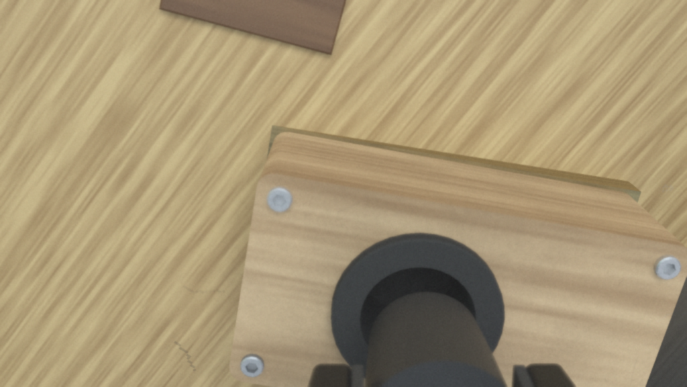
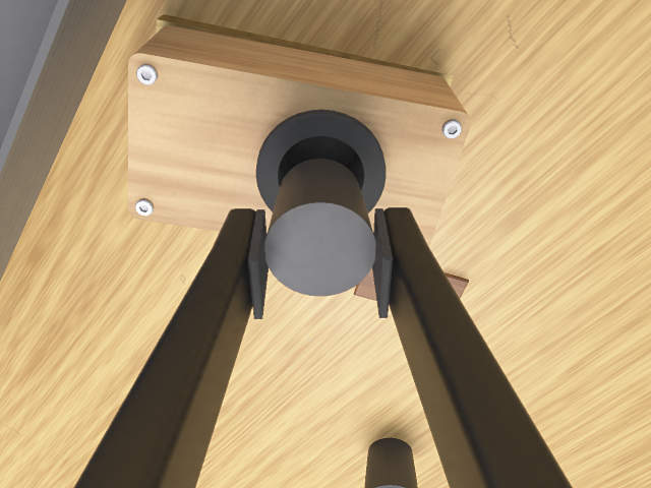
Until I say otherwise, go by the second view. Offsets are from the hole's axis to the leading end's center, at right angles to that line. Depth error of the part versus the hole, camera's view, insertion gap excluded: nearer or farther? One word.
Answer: farther
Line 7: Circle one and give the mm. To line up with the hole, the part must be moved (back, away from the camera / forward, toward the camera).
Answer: Forward, toward the camera, 0.9 mm
